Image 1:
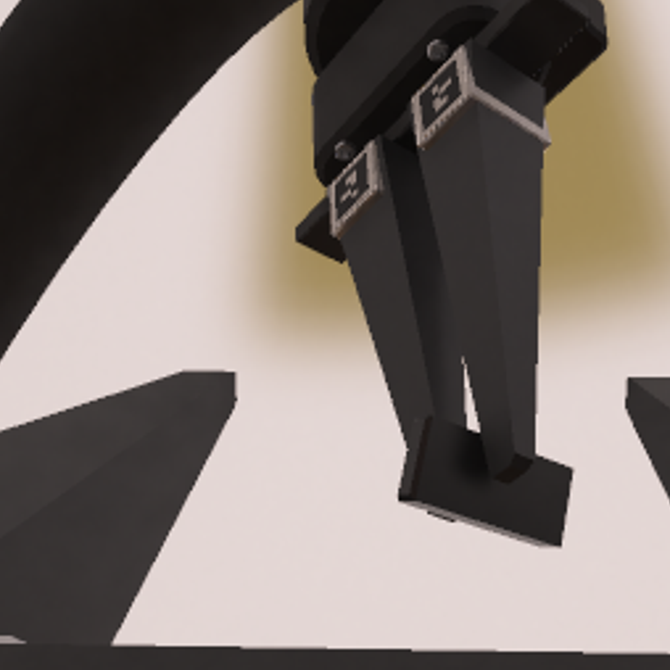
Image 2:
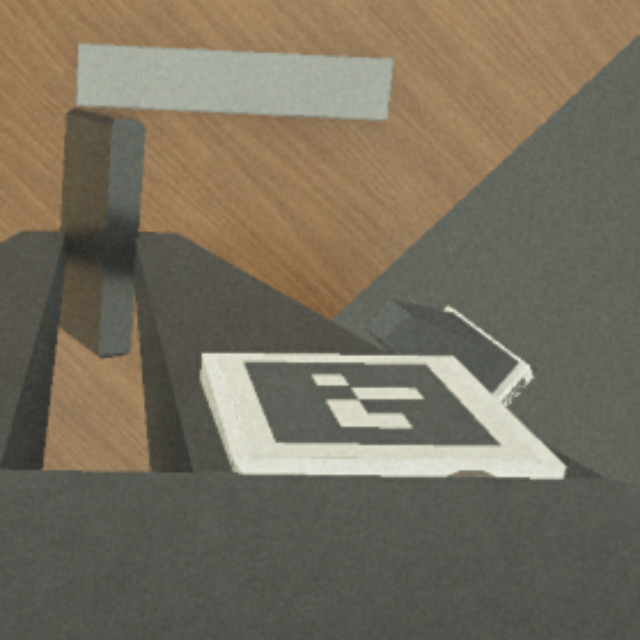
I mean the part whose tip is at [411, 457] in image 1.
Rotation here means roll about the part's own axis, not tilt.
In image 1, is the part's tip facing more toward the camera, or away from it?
Toward
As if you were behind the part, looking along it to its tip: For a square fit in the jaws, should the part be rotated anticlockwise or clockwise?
Clockwise
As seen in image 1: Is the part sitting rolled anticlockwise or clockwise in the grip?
Clockwise
